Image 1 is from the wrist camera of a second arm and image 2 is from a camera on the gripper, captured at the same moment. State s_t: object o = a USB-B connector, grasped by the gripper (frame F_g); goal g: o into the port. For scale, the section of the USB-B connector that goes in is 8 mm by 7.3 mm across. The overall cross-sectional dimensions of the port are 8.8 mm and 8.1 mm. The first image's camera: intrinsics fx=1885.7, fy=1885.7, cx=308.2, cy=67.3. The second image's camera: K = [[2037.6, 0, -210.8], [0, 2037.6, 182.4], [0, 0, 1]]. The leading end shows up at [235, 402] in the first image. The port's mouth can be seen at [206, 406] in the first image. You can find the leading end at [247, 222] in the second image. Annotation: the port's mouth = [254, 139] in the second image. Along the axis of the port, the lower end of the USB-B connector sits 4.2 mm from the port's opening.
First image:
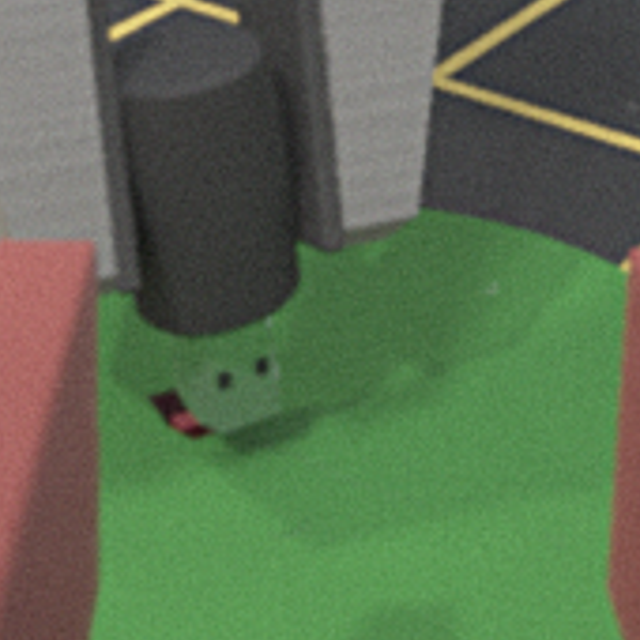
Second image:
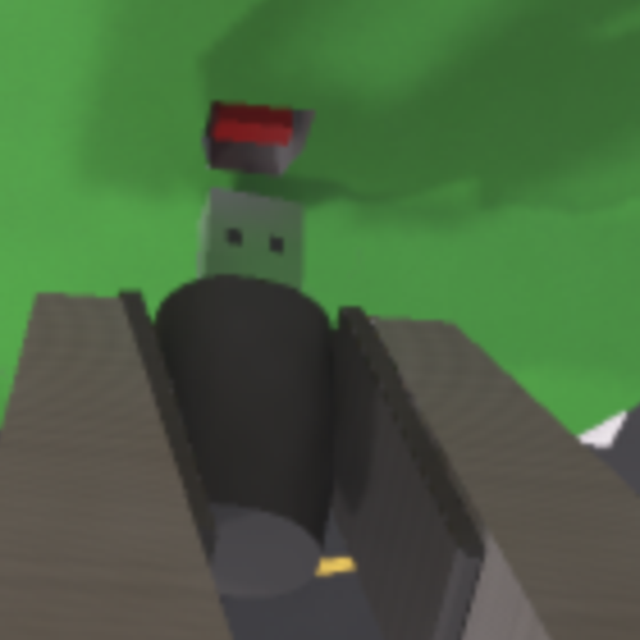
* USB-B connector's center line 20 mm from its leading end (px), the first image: [205, 214]
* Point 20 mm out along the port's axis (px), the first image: [198, 220]
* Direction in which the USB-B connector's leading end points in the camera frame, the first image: [0.10, 0.87, 0.48]
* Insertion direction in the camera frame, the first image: [0.01, 0.89, 0.45]
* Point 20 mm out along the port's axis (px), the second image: [271, 315]
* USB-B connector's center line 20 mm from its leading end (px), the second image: [239, 399]
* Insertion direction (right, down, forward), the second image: [0.09, -0.71, 0.70]
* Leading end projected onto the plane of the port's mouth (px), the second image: [244, 187]
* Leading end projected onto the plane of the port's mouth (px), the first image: [236, 440]
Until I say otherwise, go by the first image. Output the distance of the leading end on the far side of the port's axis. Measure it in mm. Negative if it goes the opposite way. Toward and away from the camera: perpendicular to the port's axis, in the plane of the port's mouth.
-5.3
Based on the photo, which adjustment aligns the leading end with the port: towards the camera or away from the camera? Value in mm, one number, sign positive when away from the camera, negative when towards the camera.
5.3
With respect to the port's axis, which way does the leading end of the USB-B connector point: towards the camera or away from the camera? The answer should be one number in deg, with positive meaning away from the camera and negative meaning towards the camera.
2
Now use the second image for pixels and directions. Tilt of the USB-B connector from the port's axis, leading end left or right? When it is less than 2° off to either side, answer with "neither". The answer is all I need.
Right
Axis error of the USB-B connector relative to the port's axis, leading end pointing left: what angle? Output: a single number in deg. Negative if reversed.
-5
